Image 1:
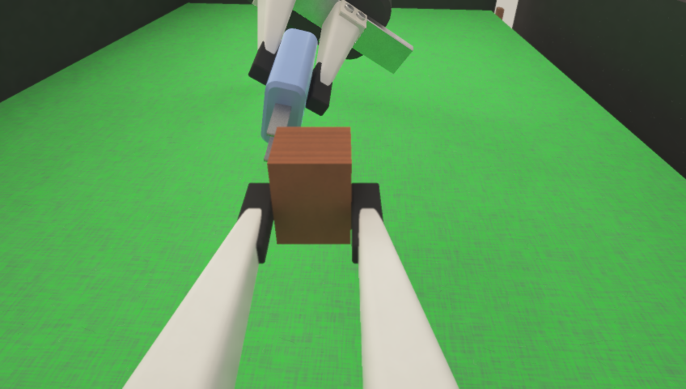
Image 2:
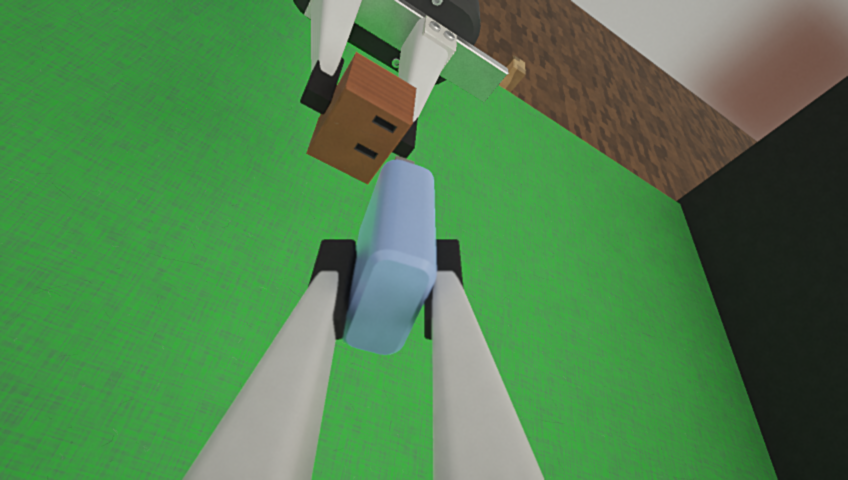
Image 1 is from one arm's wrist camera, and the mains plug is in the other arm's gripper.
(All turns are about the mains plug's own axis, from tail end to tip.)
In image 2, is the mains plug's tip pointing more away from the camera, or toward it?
away
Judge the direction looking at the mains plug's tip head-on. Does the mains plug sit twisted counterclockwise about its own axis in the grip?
yes
